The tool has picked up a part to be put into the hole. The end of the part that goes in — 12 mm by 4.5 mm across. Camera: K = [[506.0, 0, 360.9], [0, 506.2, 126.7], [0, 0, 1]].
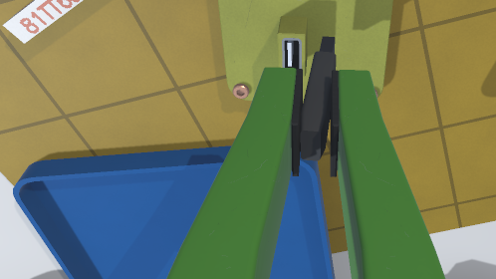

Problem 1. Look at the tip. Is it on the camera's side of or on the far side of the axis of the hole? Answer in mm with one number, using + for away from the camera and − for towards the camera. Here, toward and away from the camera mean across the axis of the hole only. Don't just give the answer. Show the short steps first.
Tip at (328, 51), hole at (291, 55)
Gap along the axis ≈ 0.6 mm
Pushed straight in, it lands at (328, 50)
Its miss has a component of 8.6 px towards the camera
Scale that way ≈ 2.44 px/mm
Offset = 8.6 / 2.44 = 3.5 mm
Answer: -3.5
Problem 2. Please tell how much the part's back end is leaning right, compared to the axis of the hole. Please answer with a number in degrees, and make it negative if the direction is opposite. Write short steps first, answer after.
Tip at (328, 51)
50 mm back along its center line: (311, 143)
If it were straight, that would be at (327, 138)
The difference has a component of 16.1 px left
At about 3.57 px/mm, that's 16.1 / 3.57 = 4.5 mm
Its back end leans asin(4.5 / 50) = 5° that way, so its tip points right
Answer: -5
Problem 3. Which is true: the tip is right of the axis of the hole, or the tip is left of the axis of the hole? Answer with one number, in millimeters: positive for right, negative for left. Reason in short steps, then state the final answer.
Tip at (328, 51), hole at (291, 55)
Gap along the axis ≈ 0.6 mm
Pushed straight in, it lands at (328, 50)
Its miss has a component of 36.0 px right
Scale that way ≈ 2.8 px/mm
Offset = 36.0 / 2.8 = 12.9 mm
Answer: 12.9
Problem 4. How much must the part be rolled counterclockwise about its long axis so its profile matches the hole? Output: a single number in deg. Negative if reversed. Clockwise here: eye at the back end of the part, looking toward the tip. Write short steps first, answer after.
Across its tip, its midline runs from (322, 50) to (334, 51)
Matched to the hole, that would run from (322, 50) to (334, 51)
So it's rolled about 0°
Answer: 0
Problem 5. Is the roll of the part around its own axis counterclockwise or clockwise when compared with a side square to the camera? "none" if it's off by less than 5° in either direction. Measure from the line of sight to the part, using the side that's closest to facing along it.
counterclockwise
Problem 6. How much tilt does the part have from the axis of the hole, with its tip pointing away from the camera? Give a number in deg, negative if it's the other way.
-2
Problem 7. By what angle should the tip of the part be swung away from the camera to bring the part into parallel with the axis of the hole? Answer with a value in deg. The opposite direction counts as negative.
2
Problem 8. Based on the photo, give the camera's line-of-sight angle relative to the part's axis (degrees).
32
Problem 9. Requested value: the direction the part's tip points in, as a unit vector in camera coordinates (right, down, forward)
[0.05, -0.64, 0.77]
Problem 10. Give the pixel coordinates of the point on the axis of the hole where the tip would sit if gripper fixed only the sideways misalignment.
(291, 56)
